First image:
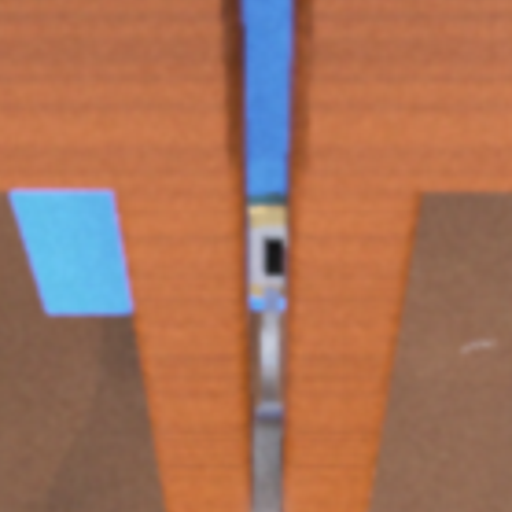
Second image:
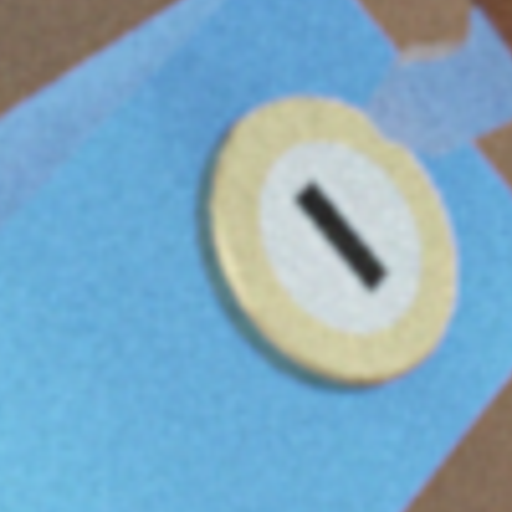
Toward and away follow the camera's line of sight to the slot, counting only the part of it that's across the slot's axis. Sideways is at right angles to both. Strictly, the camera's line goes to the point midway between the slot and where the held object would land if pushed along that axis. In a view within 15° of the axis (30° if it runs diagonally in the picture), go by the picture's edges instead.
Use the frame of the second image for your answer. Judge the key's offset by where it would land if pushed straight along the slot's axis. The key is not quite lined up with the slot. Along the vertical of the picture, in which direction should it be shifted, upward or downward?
Downward
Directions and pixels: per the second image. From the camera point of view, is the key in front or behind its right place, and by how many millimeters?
In front, 1.7 mm
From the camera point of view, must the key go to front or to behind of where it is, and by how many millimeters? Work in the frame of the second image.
To behind, 1.7 mm
